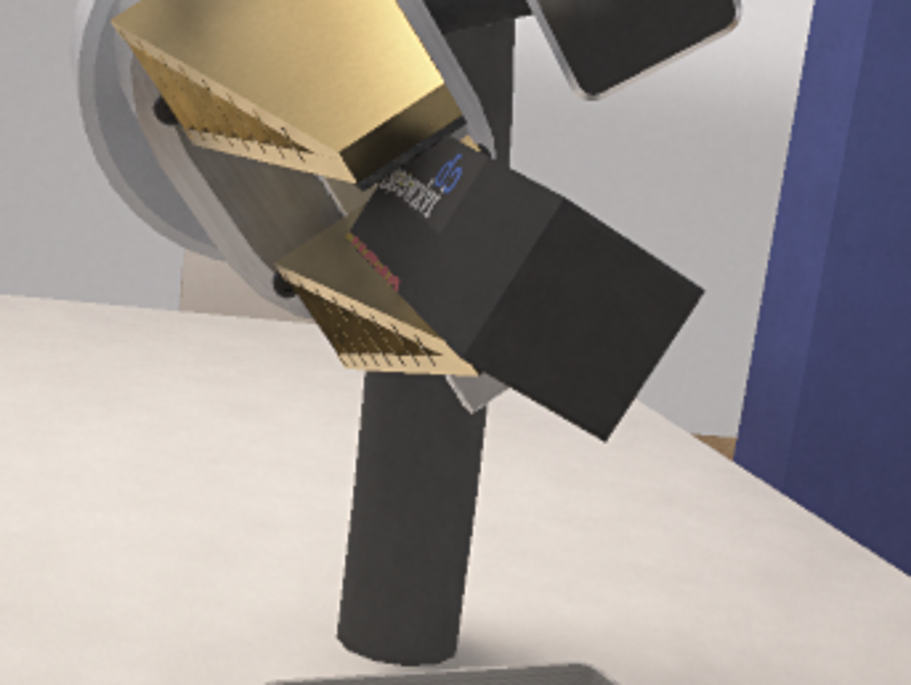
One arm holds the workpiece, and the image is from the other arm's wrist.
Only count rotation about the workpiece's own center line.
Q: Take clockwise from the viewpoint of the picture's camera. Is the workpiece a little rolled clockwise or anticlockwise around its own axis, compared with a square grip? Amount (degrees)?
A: 25° anticlockwise
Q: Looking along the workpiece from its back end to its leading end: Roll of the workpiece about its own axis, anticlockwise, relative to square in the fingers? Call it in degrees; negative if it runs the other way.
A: -25
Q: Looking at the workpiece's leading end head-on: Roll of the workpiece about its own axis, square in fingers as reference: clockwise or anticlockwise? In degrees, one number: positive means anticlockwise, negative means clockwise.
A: +25
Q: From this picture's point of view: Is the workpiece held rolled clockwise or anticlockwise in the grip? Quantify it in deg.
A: 25° anticlockwise
